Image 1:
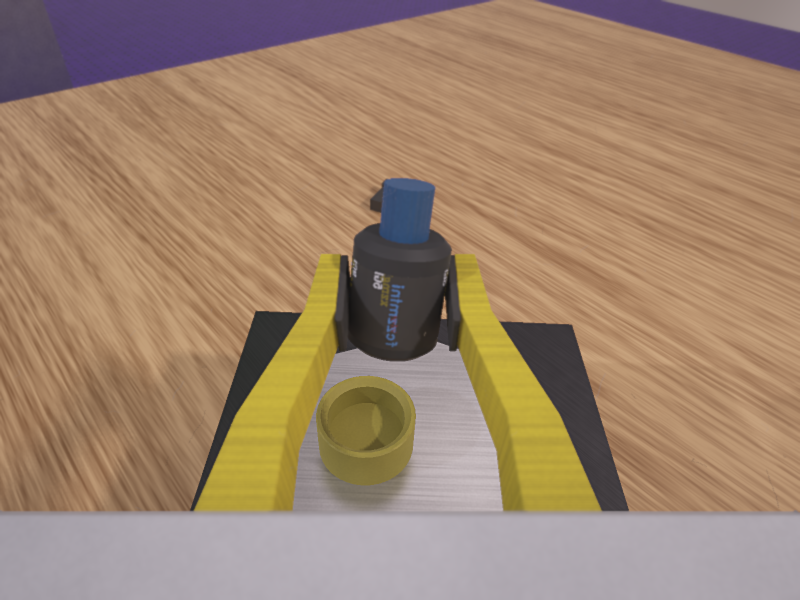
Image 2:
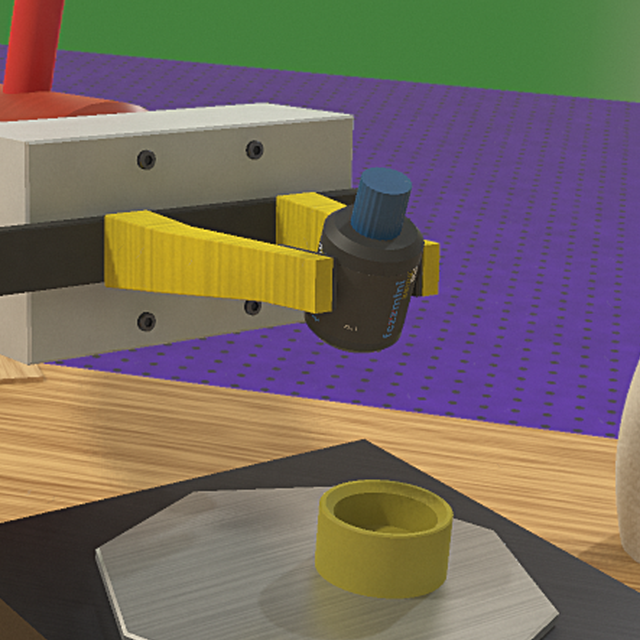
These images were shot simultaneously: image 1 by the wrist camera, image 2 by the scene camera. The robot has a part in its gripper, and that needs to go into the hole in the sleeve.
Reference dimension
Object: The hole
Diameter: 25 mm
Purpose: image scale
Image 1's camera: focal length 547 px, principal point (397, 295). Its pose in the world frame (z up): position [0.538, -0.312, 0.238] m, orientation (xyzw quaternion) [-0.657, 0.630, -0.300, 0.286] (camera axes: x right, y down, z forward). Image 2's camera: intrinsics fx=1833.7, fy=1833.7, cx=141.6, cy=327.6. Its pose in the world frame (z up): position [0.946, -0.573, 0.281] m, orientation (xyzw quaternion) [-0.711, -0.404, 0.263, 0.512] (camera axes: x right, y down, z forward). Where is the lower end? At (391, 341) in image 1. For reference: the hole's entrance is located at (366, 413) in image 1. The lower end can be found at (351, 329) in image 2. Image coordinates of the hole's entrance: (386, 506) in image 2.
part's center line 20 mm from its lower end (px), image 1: (399, 269)
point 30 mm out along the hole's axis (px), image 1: (365, 348)
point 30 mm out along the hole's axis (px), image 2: (396, 390)
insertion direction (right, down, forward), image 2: [-0.04, 0.94, 0.34]
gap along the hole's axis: 43.3 mm
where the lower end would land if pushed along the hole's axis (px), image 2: (337, 497)
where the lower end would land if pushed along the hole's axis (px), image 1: (387, 440)

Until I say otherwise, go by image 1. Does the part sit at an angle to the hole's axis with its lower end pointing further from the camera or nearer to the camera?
nearer

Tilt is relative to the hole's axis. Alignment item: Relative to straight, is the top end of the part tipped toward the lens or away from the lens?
The top end is tipped 16° away from the lens.

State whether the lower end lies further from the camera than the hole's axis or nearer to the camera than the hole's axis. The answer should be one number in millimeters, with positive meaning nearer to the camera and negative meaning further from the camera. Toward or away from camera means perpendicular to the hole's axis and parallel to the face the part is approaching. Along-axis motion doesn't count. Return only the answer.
10.0

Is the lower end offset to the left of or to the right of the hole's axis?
right

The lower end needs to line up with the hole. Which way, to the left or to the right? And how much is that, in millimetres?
6.8 mm left

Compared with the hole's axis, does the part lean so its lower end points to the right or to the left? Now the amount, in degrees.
5° left

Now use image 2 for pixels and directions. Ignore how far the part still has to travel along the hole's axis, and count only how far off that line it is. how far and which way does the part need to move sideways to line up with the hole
11.8 mm right

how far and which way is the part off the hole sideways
11.8 mm left

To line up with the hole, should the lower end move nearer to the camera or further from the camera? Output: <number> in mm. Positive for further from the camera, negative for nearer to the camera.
-2.6

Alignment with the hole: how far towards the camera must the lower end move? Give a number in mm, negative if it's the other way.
2.6
